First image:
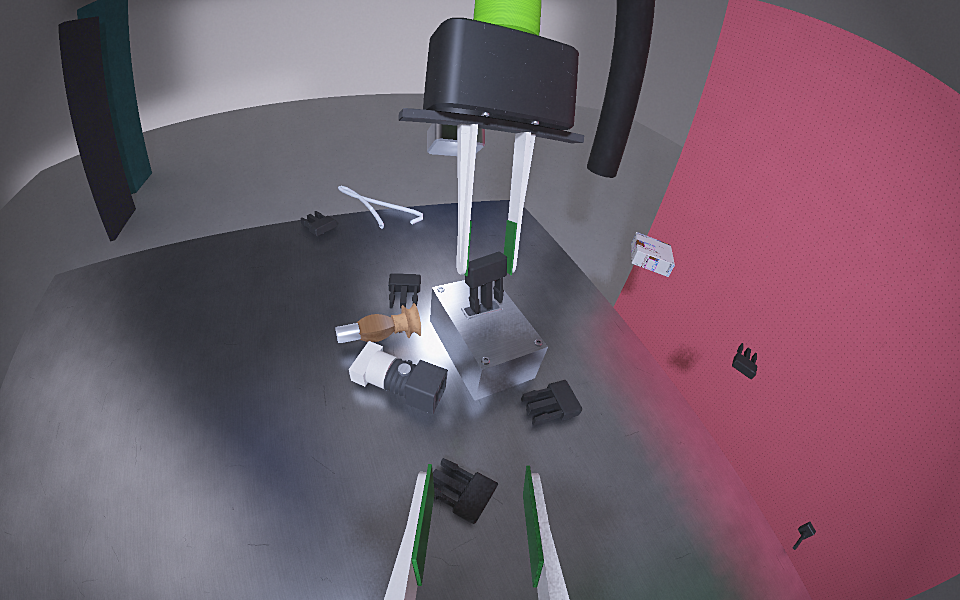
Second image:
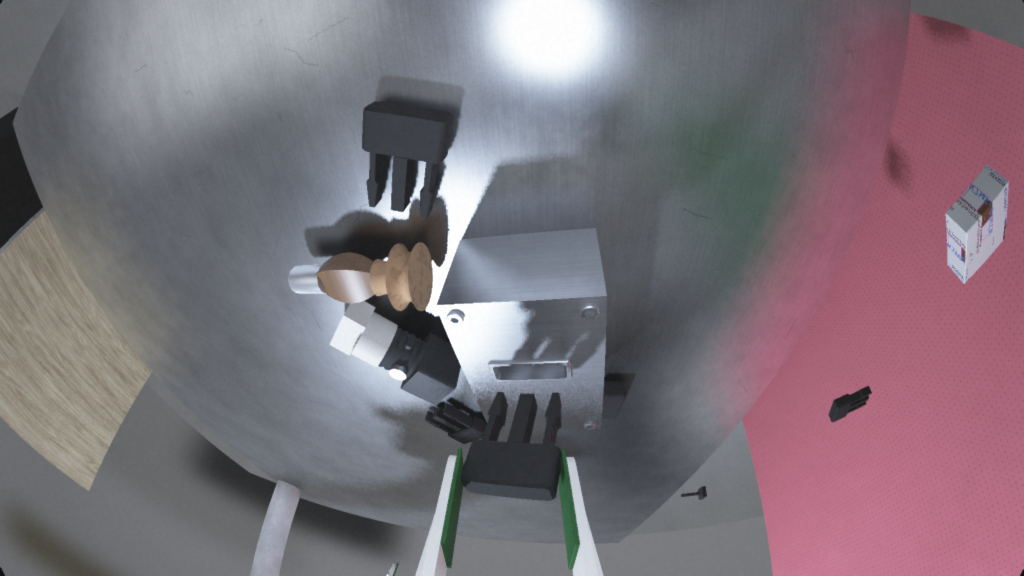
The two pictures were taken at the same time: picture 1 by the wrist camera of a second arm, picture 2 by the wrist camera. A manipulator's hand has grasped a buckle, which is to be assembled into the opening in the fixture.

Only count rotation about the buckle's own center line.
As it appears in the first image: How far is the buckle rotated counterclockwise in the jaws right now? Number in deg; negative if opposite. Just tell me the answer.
13
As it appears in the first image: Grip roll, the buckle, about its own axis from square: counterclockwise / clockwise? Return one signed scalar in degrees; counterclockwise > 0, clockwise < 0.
13
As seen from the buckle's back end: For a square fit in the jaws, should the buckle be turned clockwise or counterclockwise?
Clockwise
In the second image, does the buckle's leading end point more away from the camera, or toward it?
Away
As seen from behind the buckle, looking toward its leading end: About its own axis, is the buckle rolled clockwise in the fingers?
No
